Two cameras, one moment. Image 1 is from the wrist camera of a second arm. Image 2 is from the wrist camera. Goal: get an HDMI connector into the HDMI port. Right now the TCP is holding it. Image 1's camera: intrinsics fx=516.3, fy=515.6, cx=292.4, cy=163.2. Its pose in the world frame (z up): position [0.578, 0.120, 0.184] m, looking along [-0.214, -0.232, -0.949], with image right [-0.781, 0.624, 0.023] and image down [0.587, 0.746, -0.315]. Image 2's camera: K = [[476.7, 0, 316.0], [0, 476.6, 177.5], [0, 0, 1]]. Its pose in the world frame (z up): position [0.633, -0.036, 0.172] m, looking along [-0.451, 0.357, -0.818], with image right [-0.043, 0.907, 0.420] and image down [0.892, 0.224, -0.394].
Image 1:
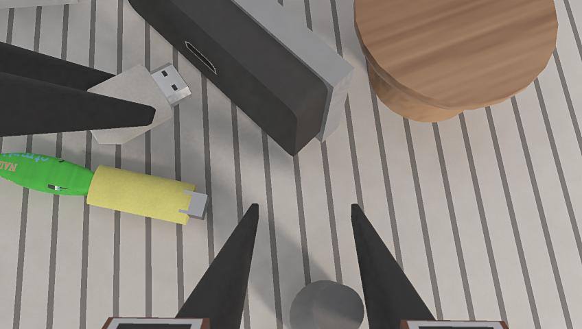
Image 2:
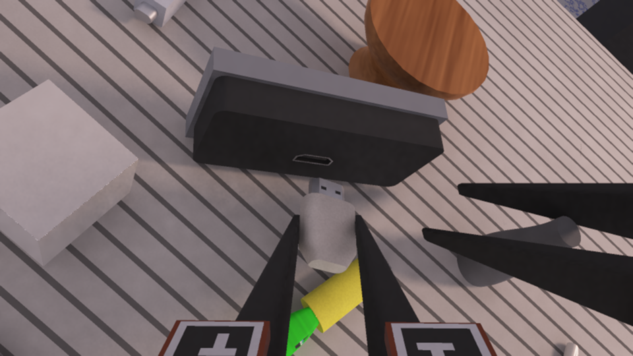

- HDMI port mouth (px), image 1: [200, 56]
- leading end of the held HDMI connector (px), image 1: [180, 78]
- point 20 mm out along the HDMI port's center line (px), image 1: [157, 92]
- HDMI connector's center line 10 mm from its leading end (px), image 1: [154, 91]
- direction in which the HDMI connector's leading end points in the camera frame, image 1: [0.79, -0.50, 0.34]
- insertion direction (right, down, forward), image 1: [0.70, -0.67, 0.24]
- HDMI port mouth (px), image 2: [313, 159]
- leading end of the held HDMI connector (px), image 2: [327, 183]
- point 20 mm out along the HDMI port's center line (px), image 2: [317, 207]
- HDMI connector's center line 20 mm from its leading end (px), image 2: [327, 230]
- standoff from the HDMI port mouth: 11.5 mm
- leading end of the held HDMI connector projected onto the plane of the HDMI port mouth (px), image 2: [325, 157]
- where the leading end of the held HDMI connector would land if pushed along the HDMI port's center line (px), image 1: [205, 57]
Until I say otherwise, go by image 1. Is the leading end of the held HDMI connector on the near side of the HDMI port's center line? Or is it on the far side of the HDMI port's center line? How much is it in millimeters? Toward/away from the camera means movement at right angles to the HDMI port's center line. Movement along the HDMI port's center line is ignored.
near side, 4.6 mm
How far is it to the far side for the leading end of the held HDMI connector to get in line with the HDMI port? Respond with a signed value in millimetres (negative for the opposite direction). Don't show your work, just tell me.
4.6
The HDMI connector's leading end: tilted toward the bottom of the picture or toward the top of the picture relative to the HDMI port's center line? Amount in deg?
down, 12 degrees
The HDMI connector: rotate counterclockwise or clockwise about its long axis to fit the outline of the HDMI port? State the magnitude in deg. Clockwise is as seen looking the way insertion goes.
counterclockwise, 4 degrees
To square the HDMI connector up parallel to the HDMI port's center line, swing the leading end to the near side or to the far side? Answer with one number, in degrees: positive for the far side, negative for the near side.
-3
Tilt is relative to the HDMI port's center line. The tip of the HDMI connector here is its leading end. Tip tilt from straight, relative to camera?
3° away from the camera.
